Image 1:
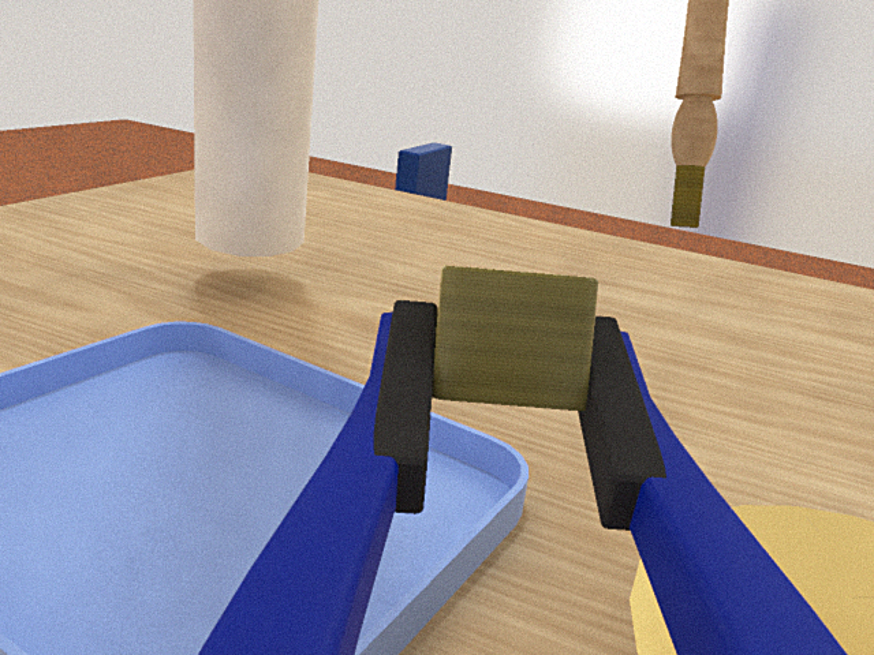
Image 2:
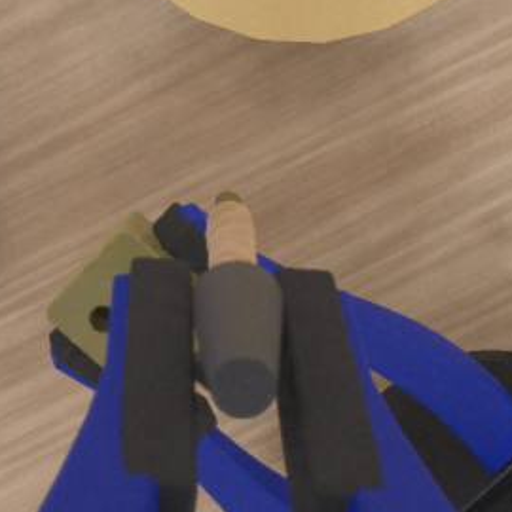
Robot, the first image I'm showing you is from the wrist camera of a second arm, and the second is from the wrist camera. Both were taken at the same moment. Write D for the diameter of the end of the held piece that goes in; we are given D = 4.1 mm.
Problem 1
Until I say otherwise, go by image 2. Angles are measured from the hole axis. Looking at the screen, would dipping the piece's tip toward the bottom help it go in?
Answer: Yes
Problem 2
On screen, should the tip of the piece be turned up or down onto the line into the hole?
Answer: down
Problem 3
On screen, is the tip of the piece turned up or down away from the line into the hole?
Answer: up
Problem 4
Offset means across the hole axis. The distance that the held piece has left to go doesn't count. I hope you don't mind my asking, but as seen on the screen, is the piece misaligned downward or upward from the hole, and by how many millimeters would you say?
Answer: Upward, 21 mm
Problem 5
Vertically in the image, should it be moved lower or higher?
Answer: Lower
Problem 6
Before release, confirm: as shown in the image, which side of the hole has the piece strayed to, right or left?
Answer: Right
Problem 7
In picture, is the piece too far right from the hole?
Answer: Yes
